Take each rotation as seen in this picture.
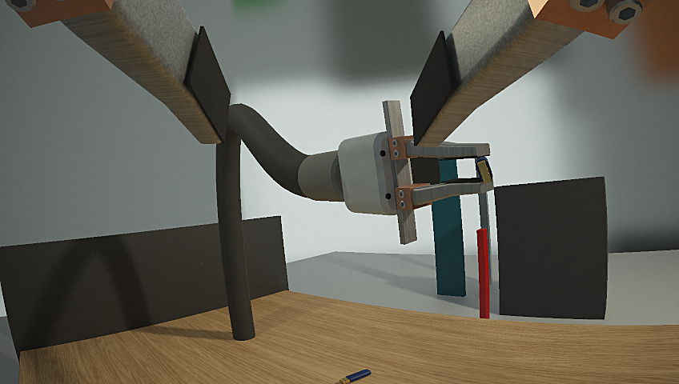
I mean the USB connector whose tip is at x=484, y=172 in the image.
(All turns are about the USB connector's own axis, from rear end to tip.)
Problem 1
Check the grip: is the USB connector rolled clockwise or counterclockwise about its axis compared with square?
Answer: counterclockwise

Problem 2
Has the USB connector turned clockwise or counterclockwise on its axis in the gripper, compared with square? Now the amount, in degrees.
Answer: counterclockwise, 14 deg

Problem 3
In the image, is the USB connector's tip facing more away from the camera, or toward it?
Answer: toward
